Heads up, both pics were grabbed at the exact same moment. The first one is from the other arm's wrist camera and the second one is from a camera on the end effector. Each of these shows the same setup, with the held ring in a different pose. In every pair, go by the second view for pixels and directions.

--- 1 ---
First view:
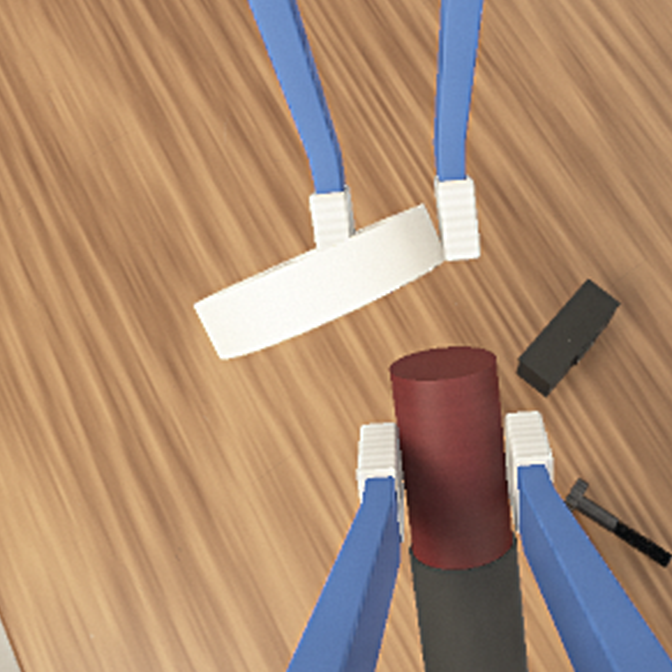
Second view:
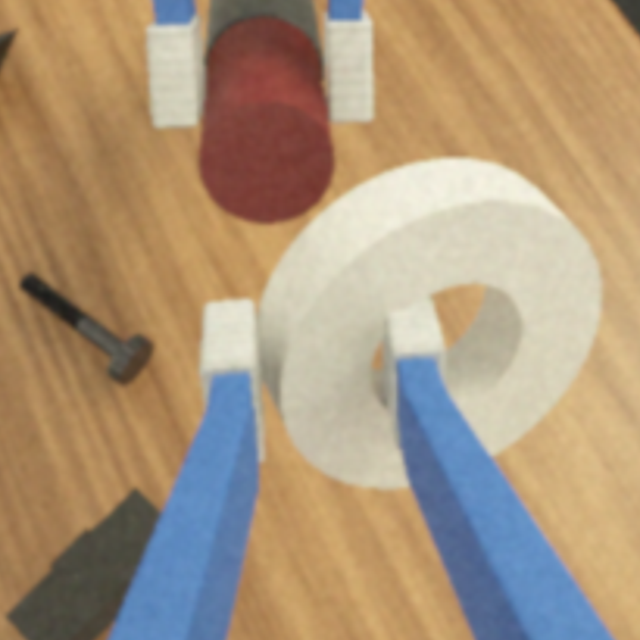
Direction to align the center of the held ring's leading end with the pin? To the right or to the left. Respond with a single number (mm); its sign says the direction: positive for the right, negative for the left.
-20.8
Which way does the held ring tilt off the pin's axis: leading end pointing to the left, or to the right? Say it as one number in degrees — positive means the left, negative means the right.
17
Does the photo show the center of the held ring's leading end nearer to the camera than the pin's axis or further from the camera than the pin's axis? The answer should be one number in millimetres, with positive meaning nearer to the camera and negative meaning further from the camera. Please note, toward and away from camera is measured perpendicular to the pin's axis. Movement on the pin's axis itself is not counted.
-25.7
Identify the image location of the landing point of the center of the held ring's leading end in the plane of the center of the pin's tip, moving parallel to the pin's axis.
[407, 277]

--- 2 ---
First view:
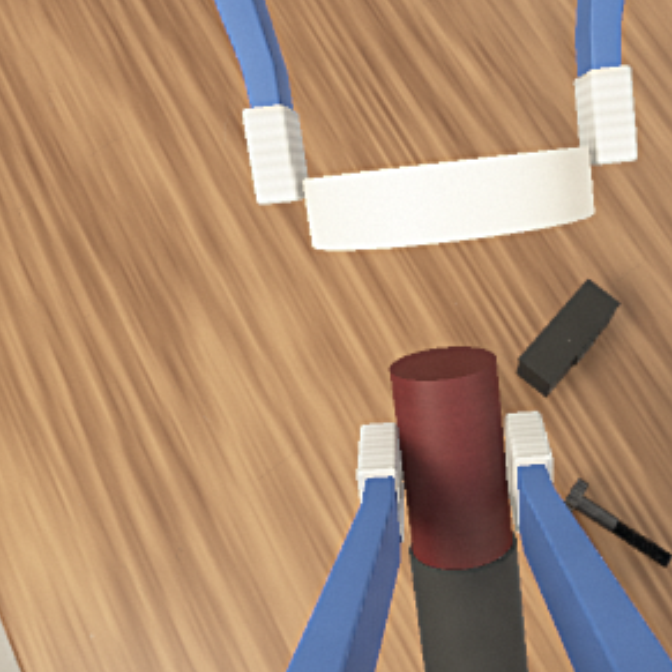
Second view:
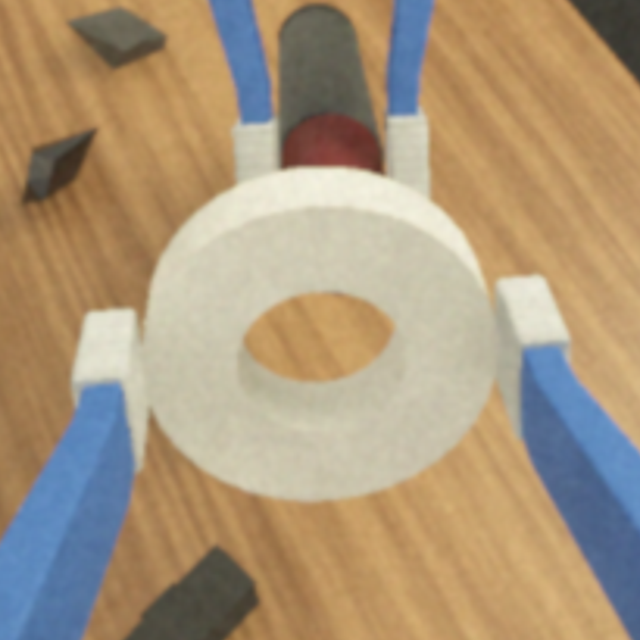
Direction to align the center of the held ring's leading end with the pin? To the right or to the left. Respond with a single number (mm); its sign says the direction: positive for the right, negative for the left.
5.1
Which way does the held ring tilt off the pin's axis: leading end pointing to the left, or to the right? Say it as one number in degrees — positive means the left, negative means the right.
1
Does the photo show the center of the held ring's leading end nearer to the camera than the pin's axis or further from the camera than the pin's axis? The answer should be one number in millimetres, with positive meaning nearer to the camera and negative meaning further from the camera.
-0.7
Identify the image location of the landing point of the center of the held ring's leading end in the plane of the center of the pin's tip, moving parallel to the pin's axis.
[313, 247]

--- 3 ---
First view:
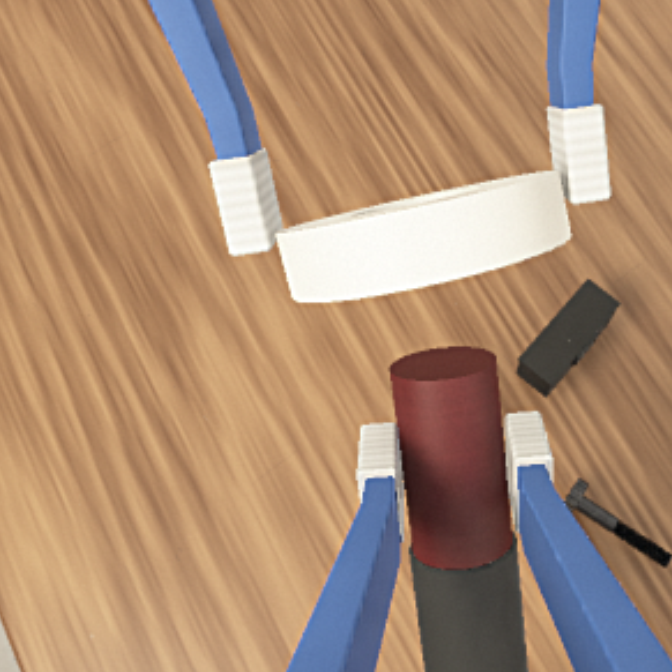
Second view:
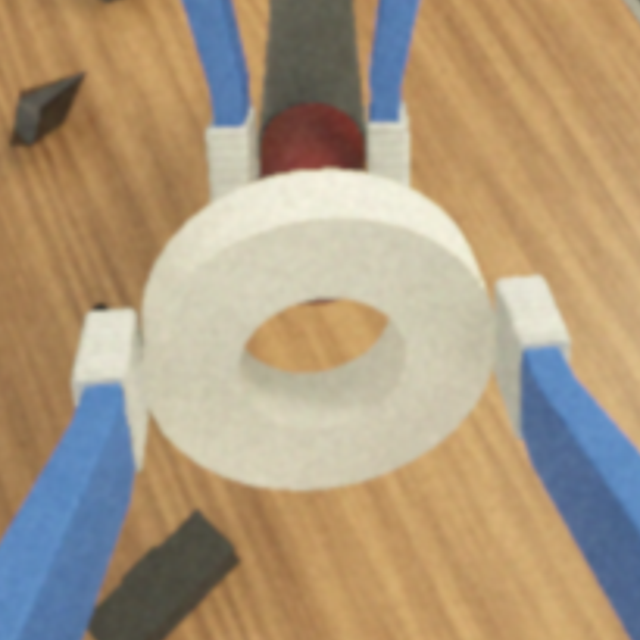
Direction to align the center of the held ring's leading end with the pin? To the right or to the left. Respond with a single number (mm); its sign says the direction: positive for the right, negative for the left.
0.1
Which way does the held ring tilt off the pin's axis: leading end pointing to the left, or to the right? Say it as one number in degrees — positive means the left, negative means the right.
7
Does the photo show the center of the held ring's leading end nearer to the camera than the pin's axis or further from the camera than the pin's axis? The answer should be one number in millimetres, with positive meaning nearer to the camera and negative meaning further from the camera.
1.9
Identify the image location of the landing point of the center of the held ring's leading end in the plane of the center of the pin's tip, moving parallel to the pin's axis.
[312, 246]

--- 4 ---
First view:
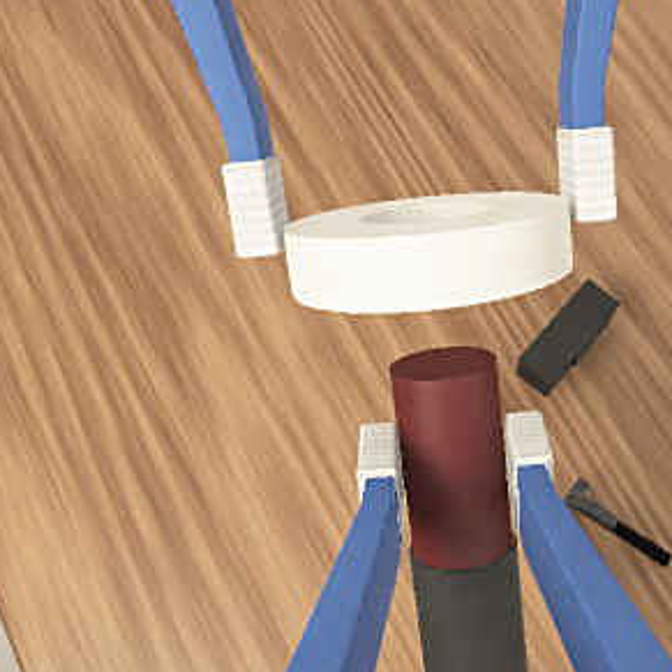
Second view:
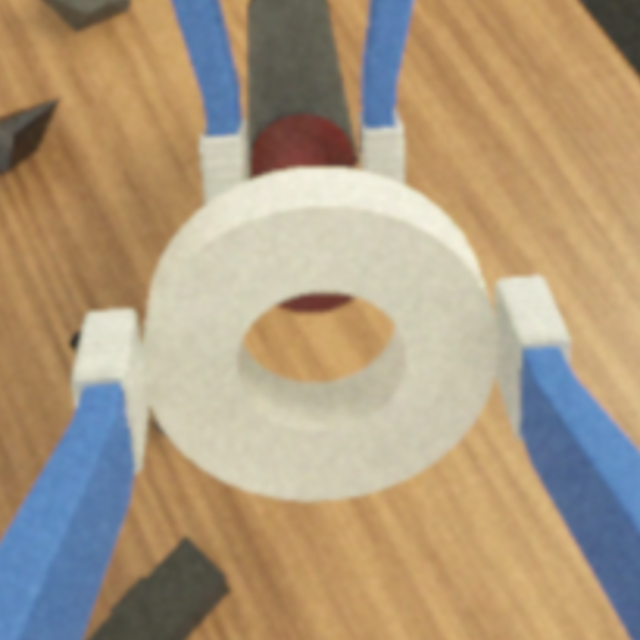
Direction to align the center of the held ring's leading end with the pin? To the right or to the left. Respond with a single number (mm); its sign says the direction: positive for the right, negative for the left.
0.0
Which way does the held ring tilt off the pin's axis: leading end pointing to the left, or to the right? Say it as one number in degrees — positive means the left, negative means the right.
0
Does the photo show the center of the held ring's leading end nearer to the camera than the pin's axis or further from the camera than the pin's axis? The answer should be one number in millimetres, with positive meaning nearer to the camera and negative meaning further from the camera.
0.0
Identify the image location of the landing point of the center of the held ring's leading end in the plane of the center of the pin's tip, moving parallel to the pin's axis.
[312, 262]
